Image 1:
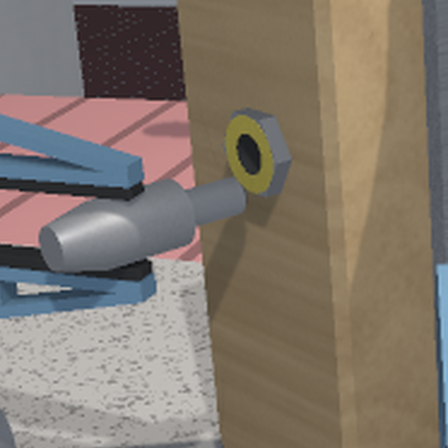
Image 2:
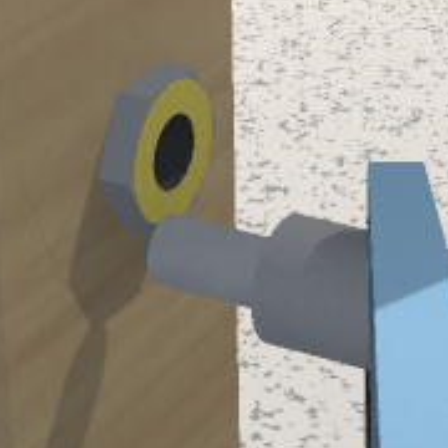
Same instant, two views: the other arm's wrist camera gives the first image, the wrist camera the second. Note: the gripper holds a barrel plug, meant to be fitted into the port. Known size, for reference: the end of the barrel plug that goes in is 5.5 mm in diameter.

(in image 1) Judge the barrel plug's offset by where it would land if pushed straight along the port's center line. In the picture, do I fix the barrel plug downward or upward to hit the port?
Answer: Fix it upward in the picture.
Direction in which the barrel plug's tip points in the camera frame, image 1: [0.76, -0.29, 0.58]
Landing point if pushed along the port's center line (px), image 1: (240, 193)
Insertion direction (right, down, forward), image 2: [-0.89, -0.20, 0.42]
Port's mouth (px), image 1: (249, 154)
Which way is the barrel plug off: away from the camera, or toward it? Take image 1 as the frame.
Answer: away
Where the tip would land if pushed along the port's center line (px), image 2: (154, 246)
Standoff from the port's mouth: 0.01 cm
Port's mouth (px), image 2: (173, 152)
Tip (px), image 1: (239, 194)
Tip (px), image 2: (156, 246)
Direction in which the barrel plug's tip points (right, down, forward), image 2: [-0.89, -0.20, 0.42]
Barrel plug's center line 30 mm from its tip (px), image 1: (57, 247)
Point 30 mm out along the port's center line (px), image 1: (64, 205)
